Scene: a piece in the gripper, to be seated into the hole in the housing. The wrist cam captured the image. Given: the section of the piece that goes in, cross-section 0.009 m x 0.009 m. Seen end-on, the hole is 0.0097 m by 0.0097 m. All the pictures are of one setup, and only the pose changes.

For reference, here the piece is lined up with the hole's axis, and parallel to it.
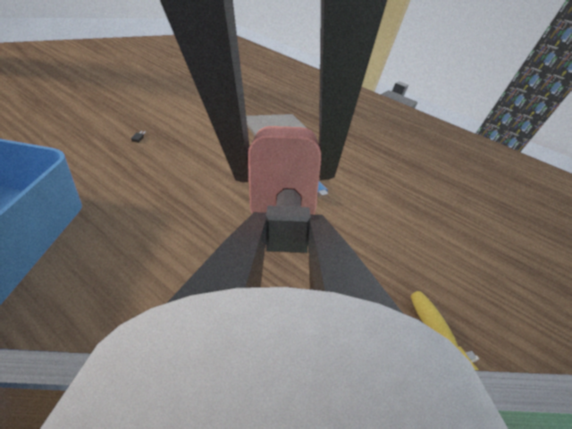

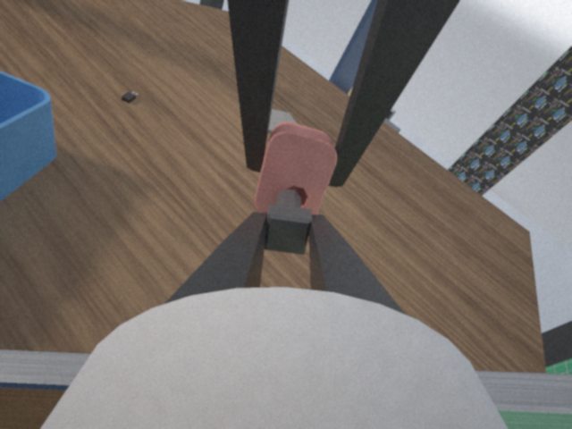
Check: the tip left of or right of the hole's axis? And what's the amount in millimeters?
Left, 2 mm
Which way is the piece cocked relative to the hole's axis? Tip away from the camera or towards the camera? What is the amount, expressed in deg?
0°
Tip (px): [288, 199]

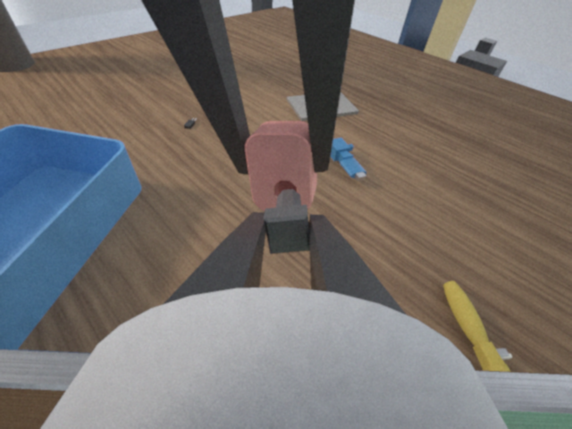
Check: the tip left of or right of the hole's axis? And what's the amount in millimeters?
Right, 3 mm
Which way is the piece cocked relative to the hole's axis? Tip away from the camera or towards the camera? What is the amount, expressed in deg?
Away, 9°
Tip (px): [289, 200]

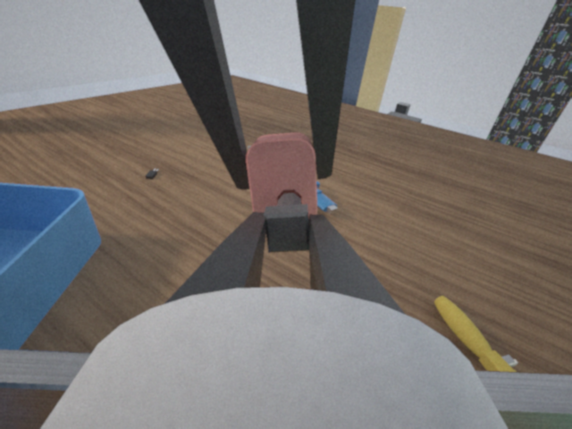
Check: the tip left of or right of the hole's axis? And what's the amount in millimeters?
0 mm
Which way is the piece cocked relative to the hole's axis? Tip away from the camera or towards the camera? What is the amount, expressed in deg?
0°
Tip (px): [289, 204]

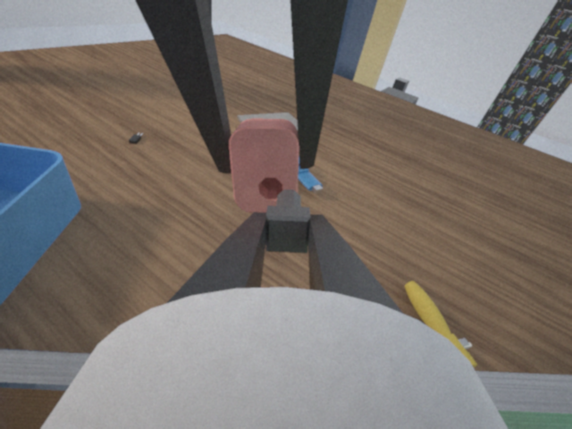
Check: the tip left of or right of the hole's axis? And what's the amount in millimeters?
Right, 8 mm
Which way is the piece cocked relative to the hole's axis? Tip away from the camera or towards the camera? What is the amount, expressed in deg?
0°
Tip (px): [288, 200]

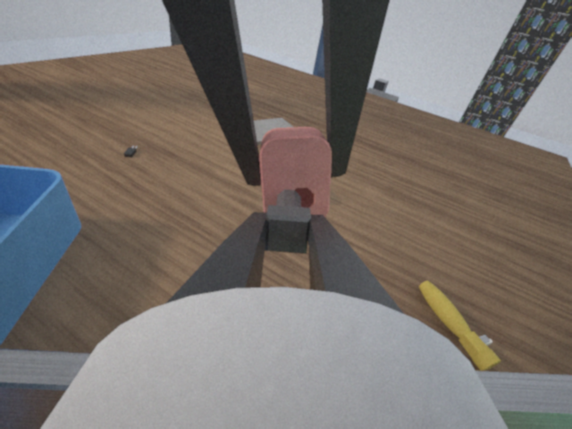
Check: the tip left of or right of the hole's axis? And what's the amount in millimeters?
Left, 5 mm
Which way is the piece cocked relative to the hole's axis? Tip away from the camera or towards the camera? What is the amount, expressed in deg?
0°
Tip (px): [288, 200]
